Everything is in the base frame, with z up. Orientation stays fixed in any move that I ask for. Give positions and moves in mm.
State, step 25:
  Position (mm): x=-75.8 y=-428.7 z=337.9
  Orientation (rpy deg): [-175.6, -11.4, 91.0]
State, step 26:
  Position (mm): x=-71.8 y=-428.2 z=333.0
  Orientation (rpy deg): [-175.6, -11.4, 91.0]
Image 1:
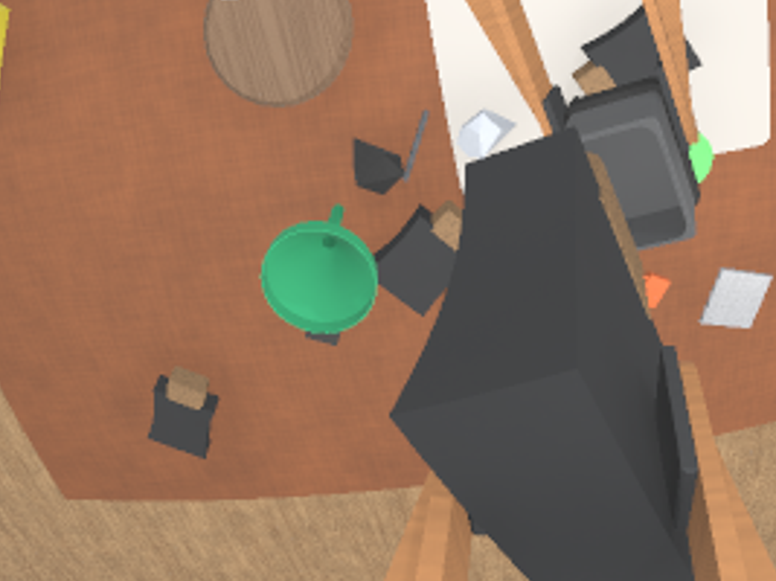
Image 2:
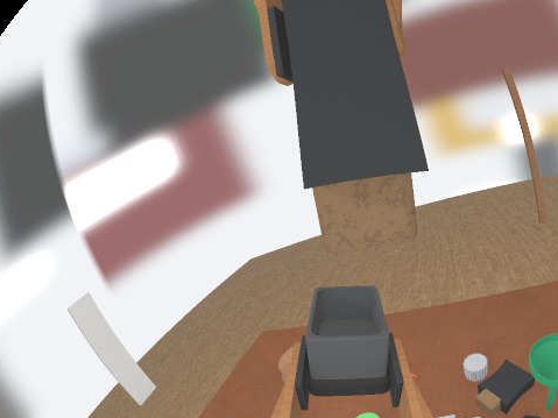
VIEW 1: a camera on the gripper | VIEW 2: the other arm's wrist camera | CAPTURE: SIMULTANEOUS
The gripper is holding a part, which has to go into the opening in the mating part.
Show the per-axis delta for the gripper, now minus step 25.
x=4.0 y=0.5 z=-4.9
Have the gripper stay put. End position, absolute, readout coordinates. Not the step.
x=-71.8 y=-428.2 z=333.0
